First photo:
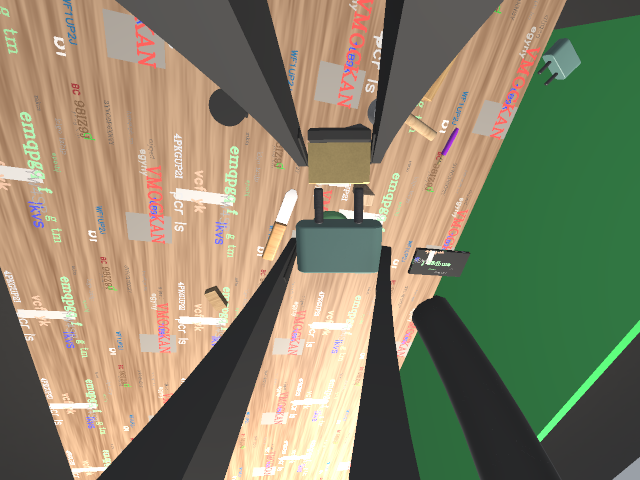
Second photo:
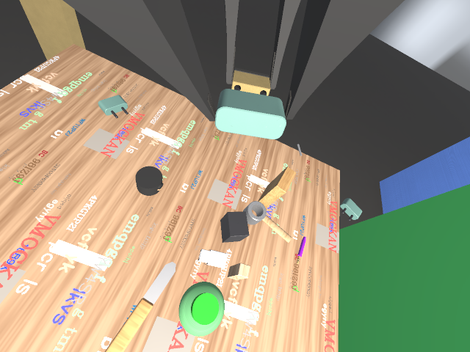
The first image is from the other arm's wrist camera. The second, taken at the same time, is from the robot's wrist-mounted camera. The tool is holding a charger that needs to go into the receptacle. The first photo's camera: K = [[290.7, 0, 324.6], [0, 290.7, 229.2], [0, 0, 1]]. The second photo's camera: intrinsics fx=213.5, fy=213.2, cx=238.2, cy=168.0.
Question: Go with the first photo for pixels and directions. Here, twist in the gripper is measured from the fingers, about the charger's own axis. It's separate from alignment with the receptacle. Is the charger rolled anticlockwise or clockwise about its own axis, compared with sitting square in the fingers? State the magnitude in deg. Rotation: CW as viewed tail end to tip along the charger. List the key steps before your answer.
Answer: Across its tip, its midline runs from (313,188) to (363,187)
Square in the fingers, that would run from (315,187) to (363,188)
So it's rolled about 13° clockwise
Final answer: 13 degrees clockwise
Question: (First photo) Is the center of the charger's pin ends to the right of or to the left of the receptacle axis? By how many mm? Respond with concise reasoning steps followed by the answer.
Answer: Tip at (338,188), receptacle at (338,182)
Gap along the axis ≈ 2.7 mm
Pushed straight in, it lands at (338,182)
Its miss has a component of 0.0 px to the left
Scale that way ≈ 2.15 px/mm
Offset = 0.0 / 2.15 = 0.0 mm
Final answer: 0.0 mm
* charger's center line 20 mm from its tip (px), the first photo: (338,229)
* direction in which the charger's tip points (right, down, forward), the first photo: [-0.01, -0.96, -0.26]
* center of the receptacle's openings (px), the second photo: (250,90)
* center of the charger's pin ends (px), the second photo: (250,92)
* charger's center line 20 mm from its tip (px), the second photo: (250,107)
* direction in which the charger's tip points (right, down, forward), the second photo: [0.04, -0.72, 0.70]
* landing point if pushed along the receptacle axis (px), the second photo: (250,90)
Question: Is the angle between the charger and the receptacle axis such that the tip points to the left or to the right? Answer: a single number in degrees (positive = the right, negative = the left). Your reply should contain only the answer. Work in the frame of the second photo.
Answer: -1
